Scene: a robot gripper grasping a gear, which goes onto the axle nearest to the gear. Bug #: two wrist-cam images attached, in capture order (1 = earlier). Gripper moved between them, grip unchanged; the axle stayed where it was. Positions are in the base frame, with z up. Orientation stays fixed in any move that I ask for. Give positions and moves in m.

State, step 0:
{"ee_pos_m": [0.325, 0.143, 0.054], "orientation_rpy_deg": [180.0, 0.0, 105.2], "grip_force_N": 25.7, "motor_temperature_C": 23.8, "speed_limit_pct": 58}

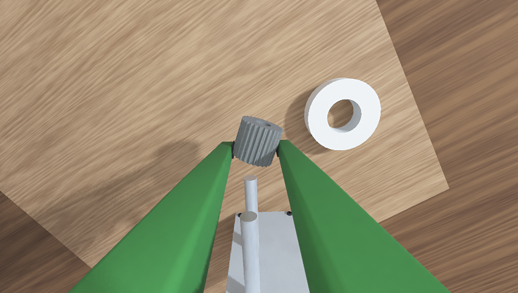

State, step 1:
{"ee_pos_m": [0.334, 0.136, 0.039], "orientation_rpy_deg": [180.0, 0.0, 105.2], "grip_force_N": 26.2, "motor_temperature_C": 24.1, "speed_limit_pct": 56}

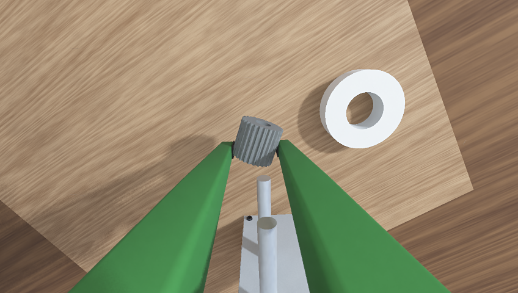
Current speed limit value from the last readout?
56%
